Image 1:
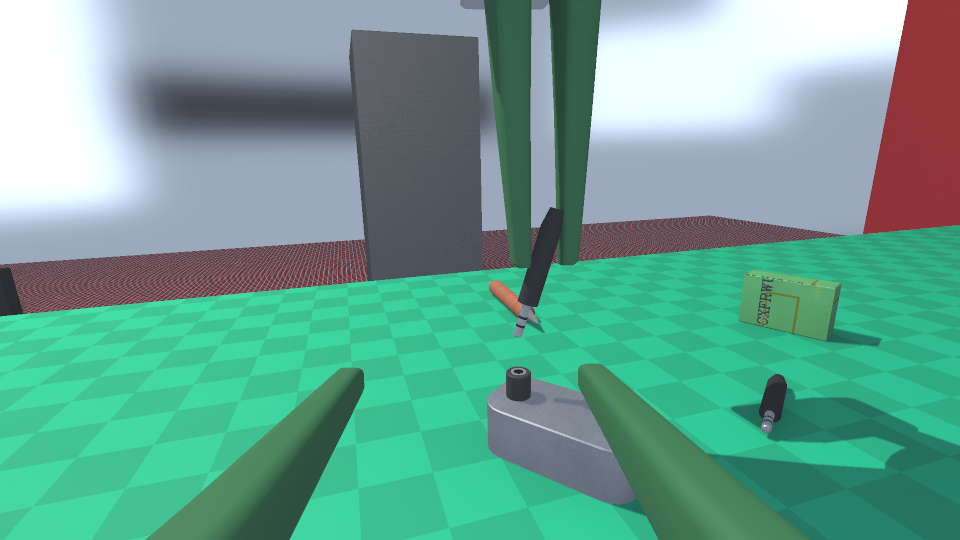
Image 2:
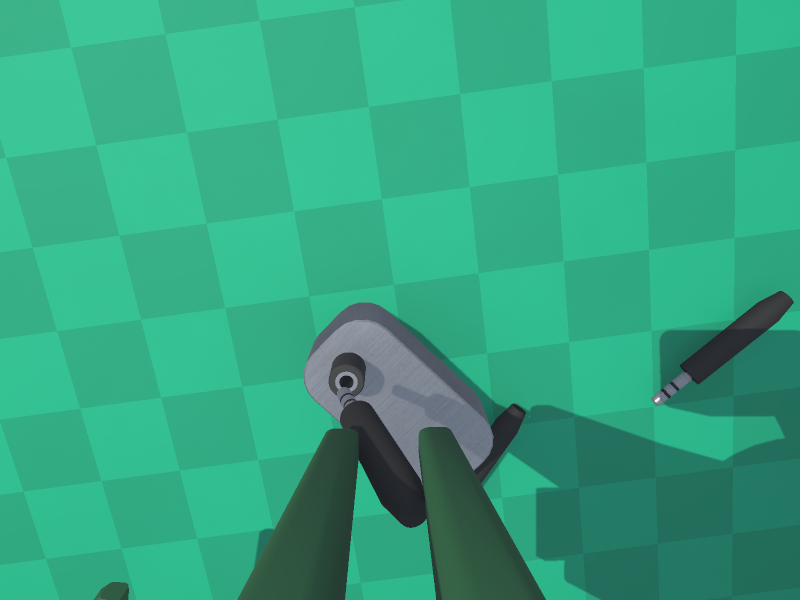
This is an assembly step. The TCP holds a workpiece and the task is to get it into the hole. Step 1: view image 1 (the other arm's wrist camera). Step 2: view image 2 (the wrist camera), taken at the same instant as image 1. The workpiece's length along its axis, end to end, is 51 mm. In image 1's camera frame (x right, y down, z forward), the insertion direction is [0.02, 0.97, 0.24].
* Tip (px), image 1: [517, 336]
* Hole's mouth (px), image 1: [518, 371]
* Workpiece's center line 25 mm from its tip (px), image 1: [536, 276]
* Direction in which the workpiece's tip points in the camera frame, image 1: [-0.27, 0.94, 0.20]
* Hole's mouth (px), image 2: [346, 382]
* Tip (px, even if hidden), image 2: [343, 392]
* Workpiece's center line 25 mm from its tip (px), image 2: [370, 439]
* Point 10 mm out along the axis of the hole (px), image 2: [343, 397]
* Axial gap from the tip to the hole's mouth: 14 mm
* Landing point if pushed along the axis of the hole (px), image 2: [346, 372]
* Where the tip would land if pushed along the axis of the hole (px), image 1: [517, 368]
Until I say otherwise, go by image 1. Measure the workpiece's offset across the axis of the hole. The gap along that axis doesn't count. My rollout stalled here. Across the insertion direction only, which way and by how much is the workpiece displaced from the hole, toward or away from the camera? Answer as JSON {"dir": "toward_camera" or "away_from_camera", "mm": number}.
{"dir": "away_from_camera", "mm": 3}
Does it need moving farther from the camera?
No.
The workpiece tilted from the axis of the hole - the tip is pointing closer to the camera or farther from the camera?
Closer
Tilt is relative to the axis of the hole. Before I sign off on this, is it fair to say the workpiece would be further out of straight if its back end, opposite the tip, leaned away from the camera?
Yes
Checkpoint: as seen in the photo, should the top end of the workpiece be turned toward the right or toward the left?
left
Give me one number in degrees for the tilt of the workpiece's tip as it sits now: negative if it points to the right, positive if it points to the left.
+17°
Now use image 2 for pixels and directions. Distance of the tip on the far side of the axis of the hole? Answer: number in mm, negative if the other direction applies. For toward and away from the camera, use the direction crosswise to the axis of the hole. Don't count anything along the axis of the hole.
-3
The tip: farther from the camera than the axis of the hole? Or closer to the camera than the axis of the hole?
Closer
